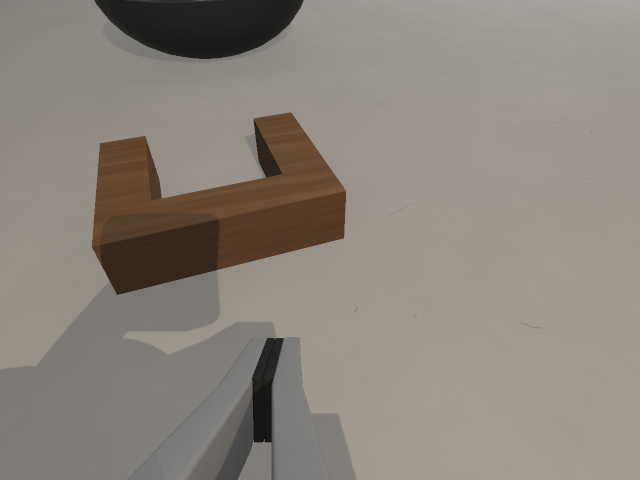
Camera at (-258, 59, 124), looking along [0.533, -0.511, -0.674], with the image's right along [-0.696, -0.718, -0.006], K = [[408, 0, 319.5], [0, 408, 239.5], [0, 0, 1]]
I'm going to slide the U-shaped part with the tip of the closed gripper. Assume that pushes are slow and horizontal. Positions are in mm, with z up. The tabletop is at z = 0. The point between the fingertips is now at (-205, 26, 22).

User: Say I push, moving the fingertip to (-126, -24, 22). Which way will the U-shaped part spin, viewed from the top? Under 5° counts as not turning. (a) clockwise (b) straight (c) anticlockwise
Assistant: c
